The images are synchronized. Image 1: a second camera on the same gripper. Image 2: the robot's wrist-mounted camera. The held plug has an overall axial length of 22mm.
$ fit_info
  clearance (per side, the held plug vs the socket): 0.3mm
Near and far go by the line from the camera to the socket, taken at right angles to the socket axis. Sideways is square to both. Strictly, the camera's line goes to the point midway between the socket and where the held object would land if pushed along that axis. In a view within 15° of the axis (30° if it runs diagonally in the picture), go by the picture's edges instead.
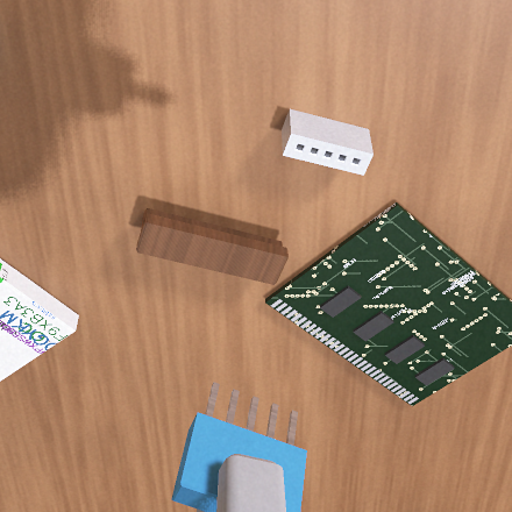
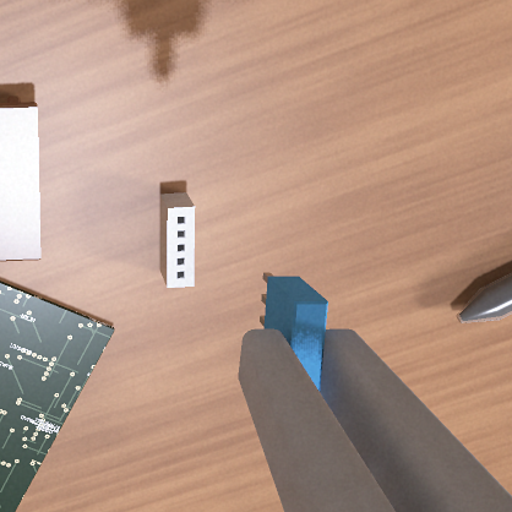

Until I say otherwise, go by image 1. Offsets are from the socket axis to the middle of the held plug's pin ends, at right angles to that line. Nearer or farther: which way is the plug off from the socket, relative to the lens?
Nearer
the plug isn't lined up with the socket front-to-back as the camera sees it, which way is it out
forward, toward the camera
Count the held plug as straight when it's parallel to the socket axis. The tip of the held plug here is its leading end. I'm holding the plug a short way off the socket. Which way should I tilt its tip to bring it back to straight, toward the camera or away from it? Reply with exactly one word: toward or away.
toward
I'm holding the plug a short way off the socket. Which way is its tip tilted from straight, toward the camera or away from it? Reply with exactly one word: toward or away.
away
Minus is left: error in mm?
-17.1 mm
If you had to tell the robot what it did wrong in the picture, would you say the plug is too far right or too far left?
I'd say it's too far left.
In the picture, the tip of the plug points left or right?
right
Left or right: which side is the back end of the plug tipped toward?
Left
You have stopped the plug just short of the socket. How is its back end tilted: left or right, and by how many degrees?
Left, 8°
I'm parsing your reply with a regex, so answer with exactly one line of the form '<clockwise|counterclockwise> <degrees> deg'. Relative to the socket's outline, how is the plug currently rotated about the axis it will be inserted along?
clockwise 4 deg
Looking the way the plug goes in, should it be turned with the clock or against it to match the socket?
Against it
